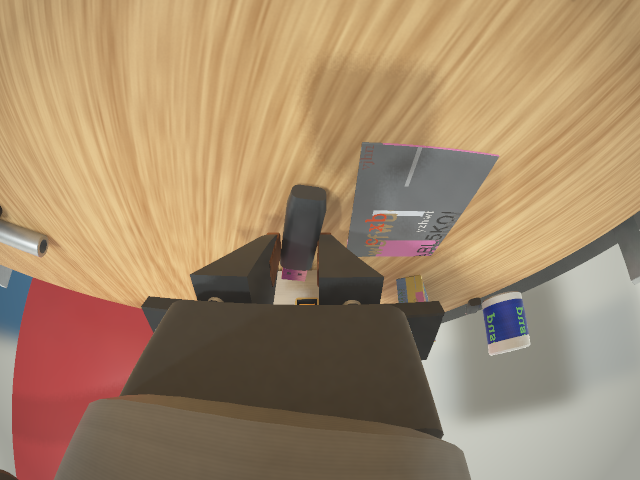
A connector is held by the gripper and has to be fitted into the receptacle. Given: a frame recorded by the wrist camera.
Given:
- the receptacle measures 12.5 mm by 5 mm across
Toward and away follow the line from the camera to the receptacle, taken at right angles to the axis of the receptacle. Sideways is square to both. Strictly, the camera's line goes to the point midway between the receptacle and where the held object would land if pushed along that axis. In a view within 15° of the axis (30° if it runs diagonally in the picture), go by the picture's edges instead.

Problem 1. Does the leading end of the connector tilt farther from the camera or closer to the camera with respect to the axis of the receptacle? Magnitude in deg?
7 degrees closer
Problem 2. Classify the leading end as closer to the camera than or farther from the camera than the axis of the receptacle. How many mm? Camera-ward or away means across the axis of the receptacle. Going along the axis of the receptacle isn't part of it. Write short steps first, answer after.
Leading end at (293, 276), receptacle at (306, 303)
Gap along the axis ≈ 33.9 mm
Pushed straight in, it lands at (302, 296)
Its miss has a component of 7.7 px farther from the camera
Scale that way ≈ 1.54 px/mm
Offset = 7.7 / 1.54 = 5.0 mm
Answer: 5.0 mm farther
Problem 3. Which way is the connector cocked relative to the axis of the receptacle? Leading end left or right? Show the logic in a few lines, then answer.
Leading end at (293, 276)
50 mm back along its center line: (308, 198)
If it were straight, that would be at (268, 223)
The difference has a component of 47.6 px right
At about 2.8 px/mm, that's 47.6 / 2.8 = 17.0 mm
Its rear end leans asin(17.0 / 50) = 20° that way, so its leading end points left
Answer: left
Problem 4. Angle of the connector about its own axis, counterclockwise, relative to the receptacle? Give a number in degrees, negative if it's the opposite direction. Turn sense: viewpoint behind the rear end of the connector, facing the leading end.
1
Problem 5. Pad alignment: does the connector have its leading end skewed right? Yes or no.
no
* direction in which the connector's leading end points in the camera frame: [-0.18, 0.68, 0.71]
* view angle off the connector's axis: 36 degrees
